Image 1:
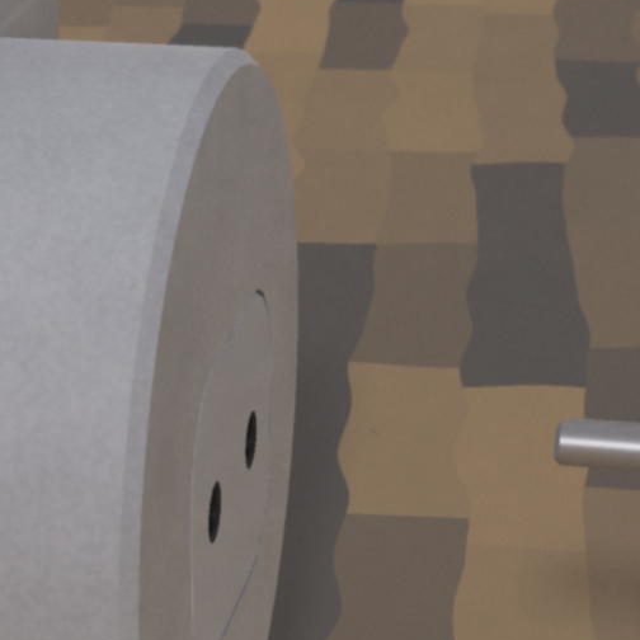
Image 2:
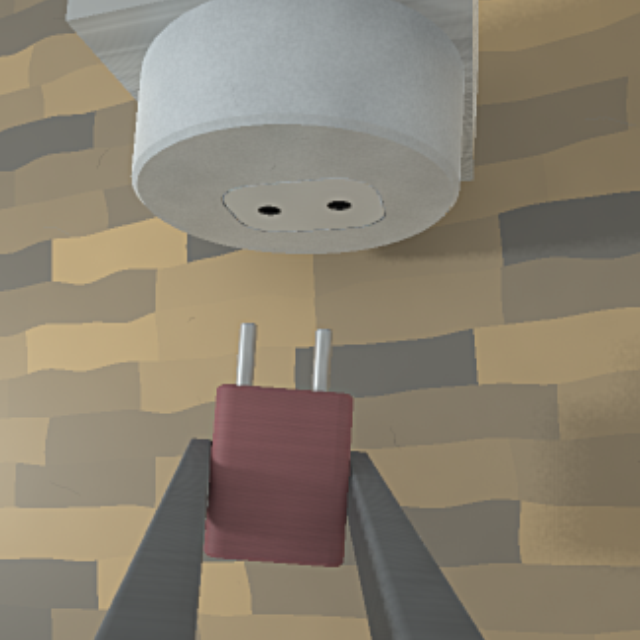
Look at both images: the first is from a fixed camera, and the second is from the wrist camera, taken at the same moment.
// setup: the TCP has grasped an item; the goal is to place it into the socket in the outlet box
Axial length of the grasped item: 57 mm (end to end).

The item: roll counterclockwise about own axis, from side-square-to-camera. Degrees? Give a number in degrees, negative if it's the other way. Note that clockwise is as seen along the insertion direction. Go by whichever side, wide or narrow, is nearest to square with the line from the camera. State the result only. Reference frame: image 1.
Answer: +1
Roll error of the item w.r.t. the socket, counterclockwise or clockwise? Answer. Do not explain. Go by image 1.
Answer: Clockwise
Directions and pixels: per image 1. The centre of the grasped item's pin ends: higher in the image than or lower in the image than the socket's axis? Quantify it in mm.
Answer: 6.4 mm higher
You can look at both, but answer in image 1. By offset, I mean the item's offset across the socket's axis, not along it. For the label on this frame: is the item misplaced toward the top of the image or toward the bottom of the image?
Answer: Top
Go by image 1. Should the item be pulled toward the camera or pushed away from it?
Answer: pushed
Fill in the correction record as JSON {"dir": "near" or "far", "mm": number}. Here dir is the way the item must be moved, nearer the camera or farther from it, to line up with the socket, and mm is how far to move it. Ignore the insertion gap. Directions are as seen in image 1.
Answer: {"dir": "far", "mm": 3.2}
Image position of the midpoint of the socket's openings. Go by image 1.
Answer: [233, 475]
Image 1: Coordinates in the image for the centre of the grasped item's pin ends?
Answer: [562, 440]
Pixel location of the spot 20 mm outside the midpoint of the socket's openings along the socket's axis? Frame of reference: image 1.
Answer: [424, 491]
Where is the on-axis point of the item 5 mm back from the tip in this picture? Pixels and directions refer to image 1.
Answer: [613, 444]
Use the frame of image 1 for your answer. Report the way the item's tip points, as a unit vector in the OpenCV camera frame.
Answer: [-0.96, -0.08, 0.26]
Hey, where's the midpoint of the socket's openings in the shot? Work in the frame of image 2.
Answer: [303, 208]
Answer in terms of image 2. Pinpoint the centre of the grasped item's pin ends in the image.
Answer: [286, 326]
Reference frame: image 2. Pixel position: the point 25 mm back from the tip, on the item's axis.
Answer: [279, 426]
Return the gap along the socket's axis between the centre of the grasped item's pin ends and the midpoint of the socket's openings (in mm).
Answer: 33.7
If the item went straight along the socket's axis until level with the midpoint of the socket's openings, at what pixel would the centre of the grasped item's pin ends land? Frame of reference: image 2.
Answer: [295, 197]
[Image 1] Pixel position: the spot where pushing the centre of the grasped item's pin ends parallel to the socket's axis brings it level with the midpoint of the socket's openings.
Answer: [232, 413]
